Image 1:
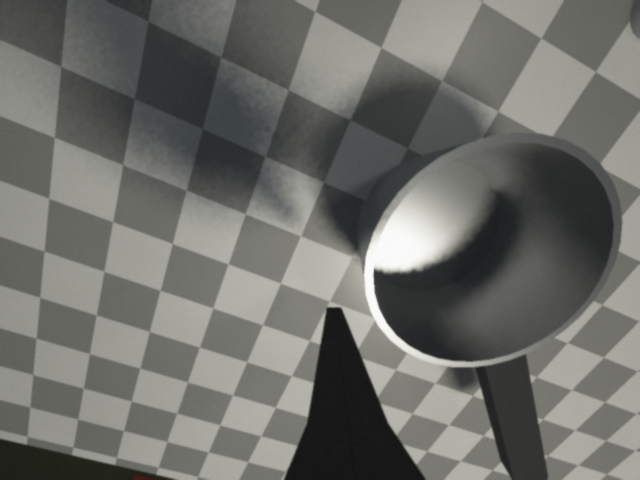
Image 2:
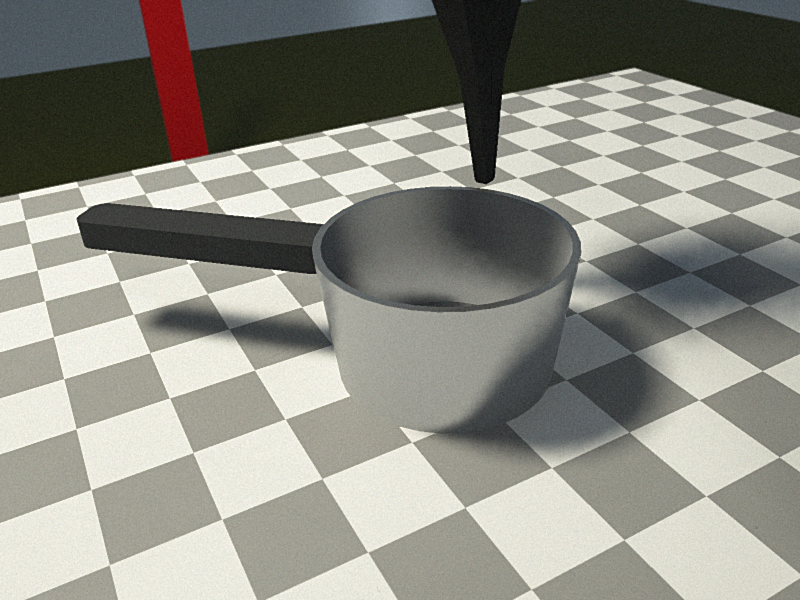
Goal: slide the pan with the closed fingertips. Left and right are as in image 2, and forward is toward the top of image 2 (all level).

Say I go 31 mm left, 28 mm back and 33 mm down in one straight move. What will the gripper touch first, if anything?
The pan
